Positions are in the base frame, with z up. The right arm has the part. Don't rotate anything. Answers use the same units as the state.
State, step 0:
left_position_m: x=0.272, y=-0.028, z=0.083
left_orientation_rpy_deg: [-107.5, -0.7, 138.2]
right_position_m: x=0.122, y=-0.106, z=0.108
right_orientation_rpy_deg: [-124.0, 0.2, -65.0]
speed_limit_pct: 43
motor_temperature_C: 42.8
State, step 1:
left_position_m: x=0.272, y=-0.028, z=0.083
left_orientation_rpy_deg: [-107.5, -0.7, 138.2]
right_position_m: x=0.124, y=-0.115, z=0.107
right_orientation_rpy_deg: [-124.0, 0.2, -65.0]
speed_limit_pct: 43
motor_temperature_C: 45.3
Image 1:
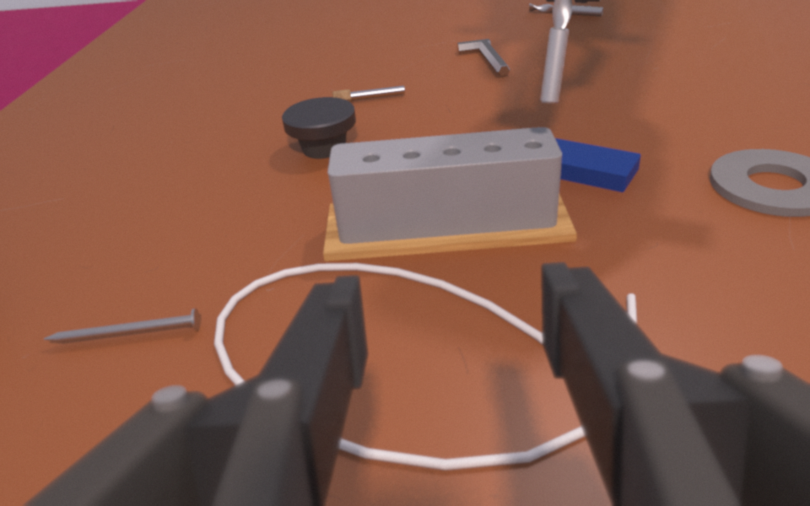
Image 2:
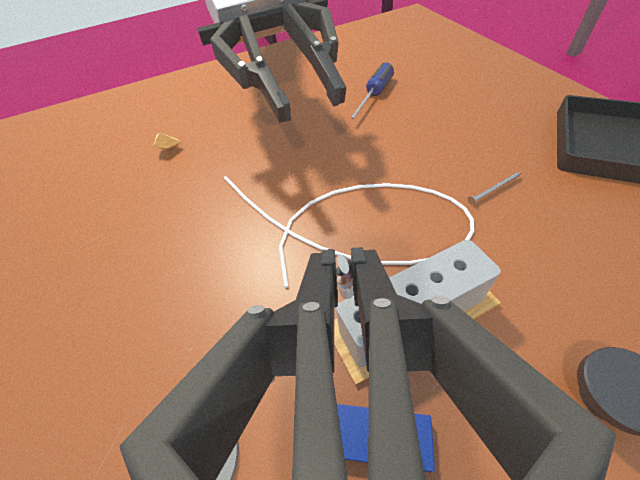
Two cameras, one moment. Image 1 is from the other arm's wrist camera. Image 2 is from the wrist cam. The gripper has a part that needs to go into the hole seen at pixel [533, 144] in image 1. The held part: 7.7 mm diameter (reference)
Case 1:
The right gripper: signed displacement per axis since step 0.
x=0.002, y=-0.009, z=-0.001
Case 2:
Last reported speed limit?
43%
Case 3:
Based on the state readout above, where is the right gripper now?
x=0.124, y=-0.115, z=0.107
